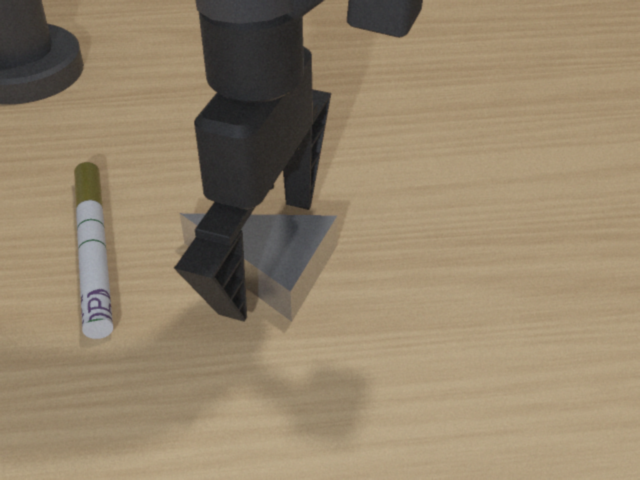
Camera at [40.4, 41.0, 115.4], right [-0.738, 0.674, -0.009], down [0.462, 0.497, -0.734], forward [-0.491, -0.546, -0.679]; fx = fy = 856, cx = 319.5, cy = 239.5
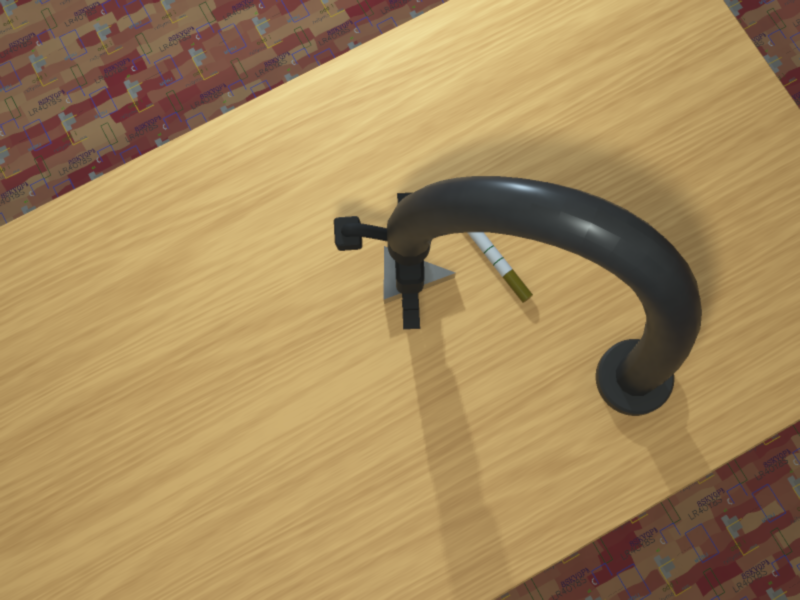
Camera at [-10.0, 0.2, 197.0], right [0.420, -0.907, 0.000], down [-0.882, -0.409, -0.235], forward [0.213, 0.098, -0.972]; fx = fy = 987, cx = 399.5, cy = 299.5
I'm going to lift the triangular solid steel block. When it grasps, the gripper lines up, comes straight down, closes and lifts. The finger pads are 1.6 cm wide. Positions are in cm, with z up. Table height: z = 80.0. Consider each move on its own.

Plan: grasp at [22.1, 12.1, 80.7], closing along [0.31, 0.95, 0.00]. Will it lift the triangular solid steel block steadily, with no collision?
No.

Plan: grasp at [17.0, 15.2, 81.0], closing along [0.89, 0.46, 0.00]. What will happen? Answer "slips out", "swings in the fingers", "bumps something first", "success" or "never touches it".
success

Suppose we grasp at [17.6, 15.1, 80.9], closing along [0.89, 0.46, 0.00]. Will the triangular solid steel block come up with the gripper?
Yes

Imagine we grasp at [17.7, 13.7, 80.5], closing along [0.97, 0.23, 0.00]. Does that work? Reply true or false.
true

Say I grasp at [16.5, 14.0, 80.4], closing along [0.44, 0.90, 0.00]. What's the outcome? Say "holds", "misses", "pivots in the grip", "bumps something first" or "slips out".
slips out

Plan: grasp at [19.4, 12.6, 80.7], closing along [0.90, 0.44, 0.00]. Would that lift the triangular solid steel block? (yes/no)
yes

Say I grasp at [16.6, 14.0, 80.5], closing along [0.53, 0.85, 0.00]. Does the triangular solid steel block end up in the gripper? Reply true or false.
false

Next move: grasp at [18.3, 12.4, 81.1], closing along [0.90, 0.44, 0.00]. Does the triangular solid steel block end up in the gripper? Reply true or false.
true

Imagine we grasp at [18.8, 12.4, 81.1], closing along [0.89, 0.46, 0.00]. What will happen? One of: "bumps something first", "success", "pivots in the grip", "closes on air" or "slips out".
success
